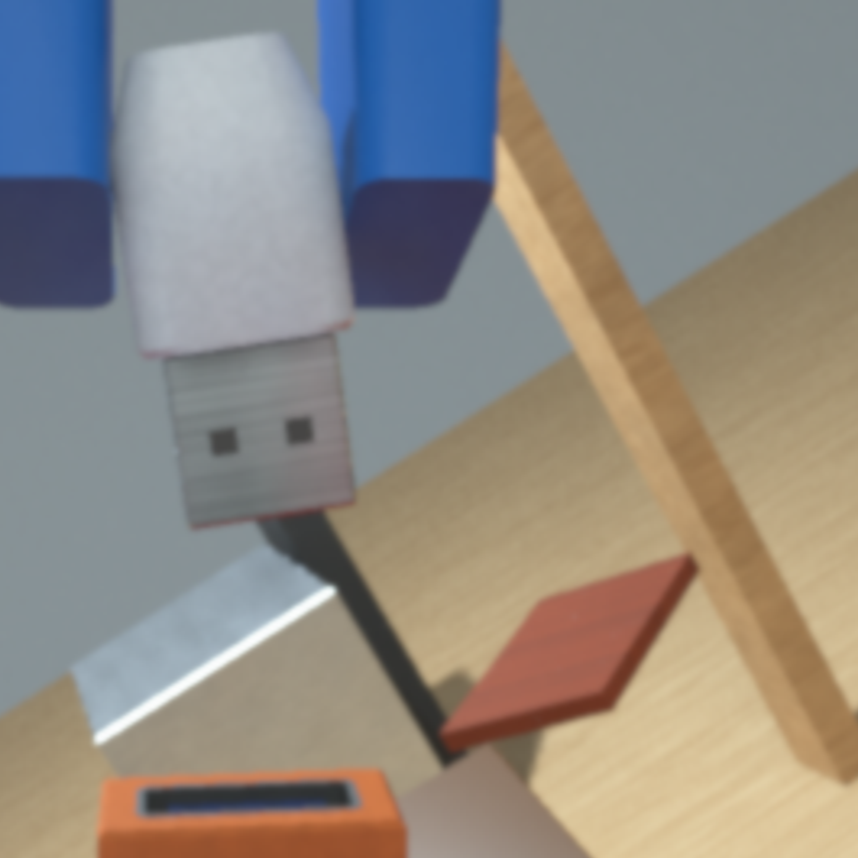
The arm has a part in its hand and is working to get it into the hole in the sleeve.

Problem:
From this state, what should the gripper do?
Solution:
Tilt the part's tail end 7° right and 2° toward the camera, pivoting on its tip. Shift the part 0.2 cm left and 2.2 cm toward the camera. Then guide it straight in.

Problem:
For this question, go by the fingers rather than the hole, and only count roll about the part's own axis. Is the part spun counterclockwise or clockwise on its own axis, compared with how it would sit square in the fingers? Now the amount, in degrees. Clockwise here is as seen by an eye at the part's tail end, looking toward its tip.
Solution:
0°

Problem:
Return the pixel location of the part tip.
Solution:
x=270, y=514

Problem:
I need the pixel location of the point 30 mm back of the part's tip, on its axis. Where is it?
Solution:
x=208, y=74

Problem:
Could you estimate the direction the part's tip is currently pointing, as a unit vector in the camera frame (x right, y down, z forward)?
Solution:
[0.15, 0.97, 0.21]

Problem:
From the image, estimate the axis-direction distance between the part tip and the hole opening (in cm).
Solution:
1.4 cm

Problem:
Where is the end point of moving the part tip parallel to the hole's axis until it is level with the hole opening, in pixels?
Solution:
x=274, y=699

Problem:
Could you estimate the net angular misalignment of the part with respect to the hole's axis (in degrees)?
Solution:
7°
